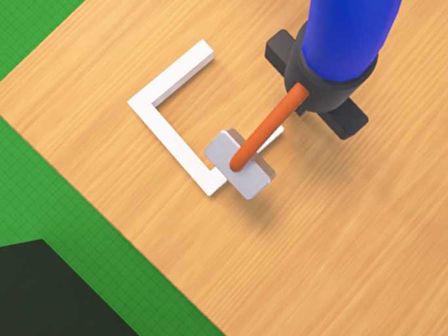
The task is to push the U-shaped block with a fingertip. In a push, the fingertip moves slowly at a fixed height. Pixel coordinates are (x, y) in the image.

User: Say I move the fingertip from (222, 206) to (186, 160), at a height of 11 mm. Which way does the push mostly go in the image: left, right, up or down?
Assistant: up

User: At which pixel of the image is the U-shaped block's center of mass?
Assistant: (196, 125)

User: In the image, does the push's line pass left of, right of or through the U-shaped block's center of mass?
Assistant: Left of it

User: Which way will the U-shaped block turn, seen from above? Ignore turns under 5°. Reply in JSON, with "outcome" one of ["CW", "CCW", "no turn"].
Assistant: {"outcome": "CW"}
